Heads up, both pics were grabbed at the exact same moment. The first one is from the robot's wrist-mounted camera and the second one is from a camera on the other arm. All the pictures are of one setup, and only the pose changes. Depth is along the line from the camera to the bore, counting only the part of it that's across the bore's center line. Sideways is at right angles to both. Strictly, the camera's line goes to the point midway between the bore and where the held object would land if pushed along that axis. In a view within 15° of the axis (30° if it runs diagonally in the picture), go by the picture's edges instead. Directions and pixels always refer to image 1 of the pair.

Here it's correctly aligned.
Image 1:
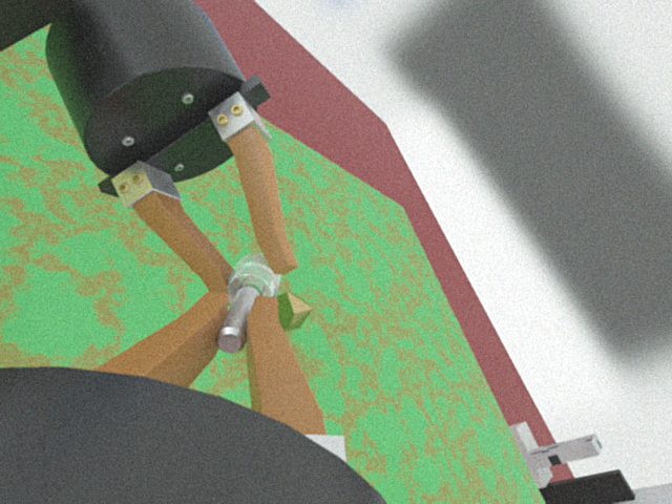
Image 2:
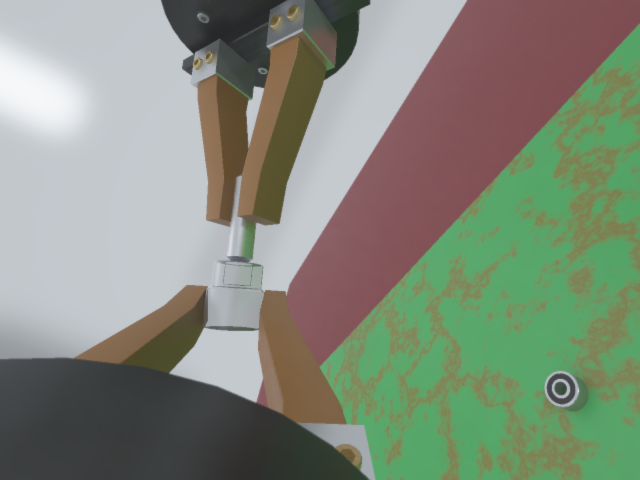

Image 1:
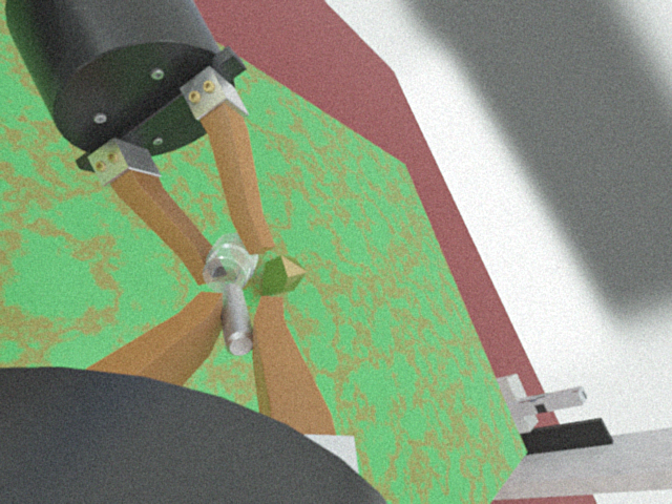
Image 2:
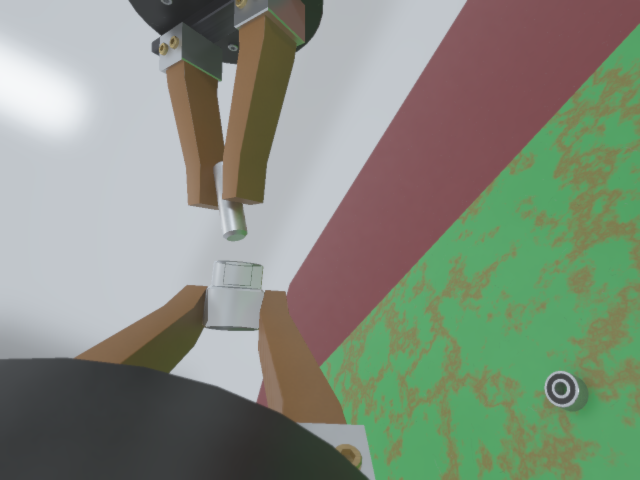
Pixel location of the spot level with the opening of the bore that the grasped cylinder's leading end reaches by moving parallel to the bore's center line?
(235, 279)

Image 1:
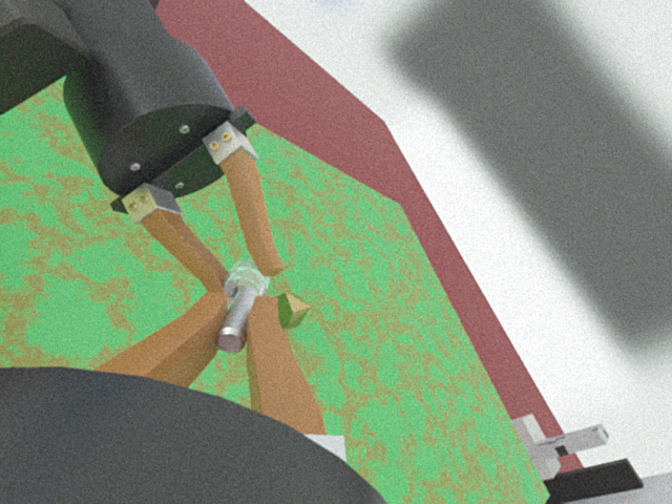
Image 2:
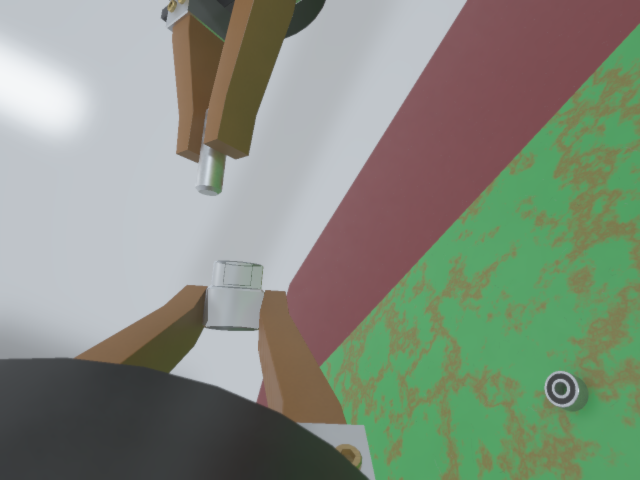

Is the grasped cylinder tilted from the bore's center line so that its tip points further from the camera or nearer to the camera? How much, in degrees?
0 degrees

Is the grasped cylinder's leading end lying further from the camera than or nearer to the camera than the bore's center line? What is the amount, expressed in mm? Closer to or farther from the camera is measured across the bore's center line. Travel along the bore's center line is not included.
14.0 mm nearer

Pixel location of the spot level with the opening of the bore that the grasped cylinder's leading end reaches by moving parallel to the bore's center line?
(258, 272)

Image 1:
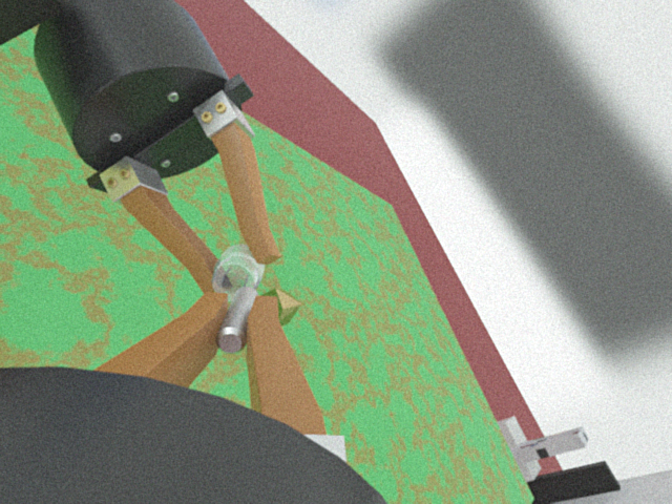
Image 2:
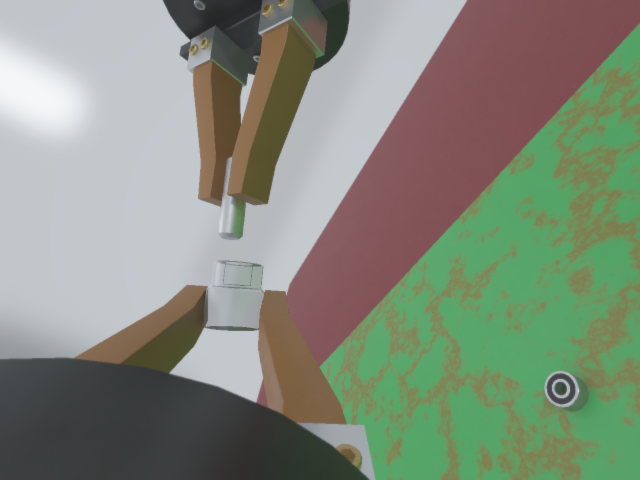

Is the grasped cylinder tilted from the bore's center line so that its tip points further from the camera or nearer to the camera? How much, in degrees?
0 degrees

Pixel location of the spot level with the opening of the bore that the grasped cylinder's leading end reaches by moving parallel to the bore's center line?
(251, 285)

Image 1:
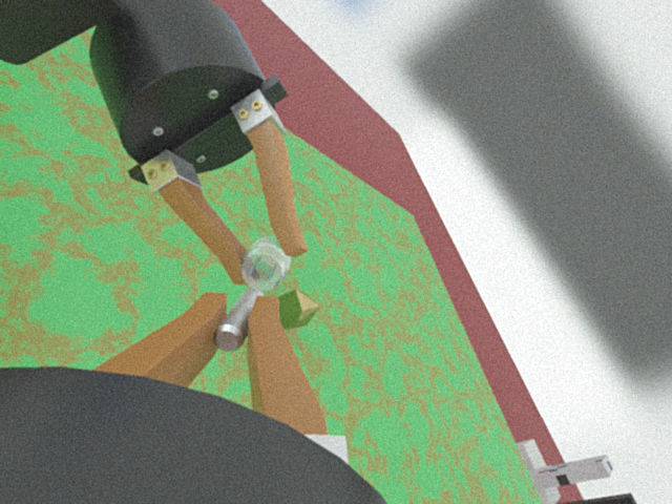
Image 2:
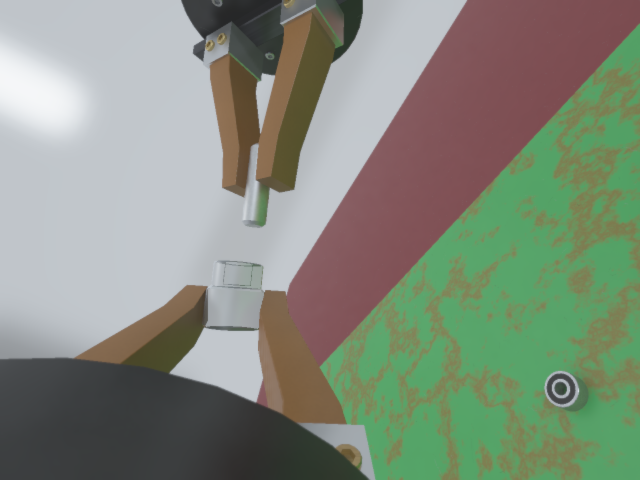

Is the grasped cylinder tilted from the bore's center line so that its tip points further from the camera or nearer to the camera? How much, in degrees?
0 degrees

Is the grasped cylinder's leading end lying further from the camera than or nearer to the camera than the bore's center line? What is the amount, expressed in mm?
5.0 mm further

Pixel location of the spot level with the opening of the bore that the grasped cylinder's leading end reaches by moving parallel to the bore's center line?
(260, 283)

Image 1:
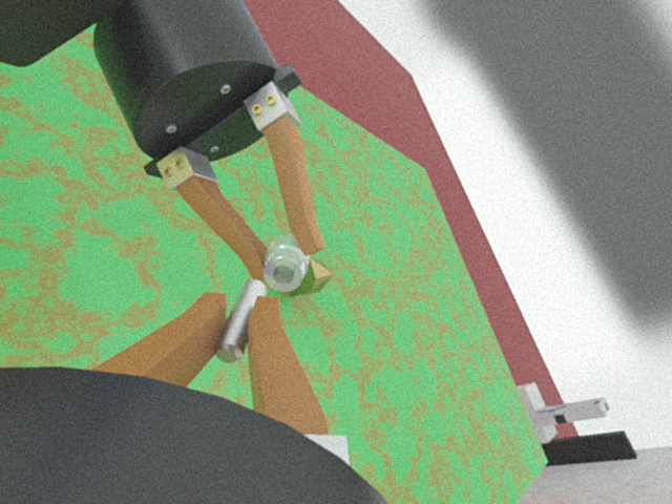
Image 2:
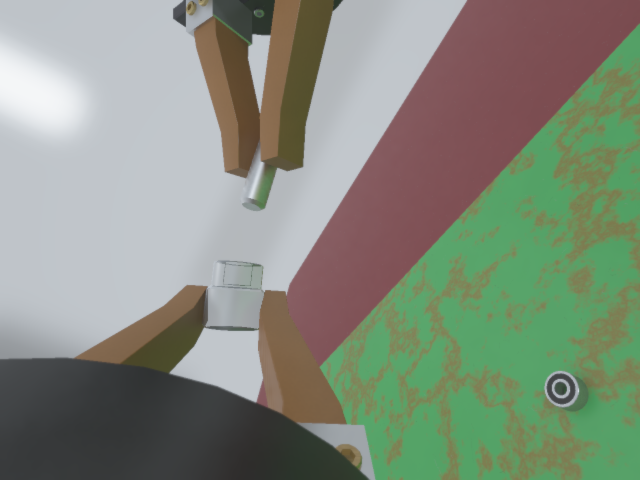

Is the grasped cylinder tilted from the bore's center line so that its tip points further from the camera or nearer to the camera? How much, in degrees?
12 degrees nearer

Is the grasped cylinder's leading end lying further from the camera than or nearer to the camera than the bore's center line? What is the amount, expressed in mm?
2.8 mm nearer

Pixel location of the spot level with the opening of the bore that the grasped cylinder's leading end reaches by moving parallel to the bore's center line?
(264, 263)
